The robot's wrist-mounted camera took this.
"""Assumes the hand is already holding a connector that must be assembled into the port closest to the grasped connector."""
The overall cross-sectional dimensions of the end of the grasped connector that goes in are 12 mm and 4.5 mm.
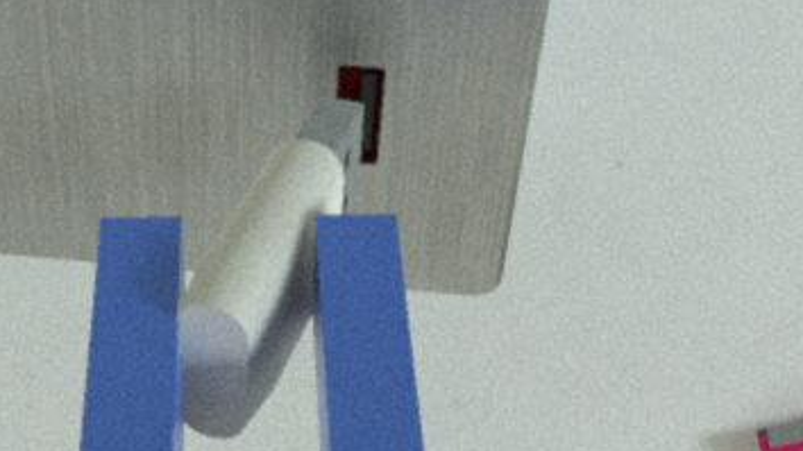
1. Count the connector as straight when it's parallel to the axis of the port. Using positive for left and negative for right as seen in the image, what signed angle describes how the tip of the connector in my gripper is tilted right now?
-12.1°

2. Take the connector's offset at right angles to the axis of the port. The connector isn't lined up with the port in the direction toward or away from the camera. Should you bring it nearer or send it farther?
Farther

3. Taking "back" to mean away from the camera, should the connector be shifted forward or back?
back

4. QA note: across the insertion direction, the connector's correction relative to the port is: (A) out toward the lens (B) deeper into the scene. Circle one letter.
B

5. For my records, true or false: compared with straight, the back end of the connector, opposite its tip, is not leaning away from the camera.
True

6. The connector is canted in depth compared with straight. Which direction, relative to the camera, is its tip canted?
Away from the camera

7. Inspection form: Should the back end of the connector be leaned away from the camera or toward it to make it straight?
The back end should be leaned 5.1° away from the camera.

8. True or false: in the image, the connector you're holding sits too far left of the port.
True

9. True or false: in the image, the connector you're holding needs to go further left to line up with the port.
False

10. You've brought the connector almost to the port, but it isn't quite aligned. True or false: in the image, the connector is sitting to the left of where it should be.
True
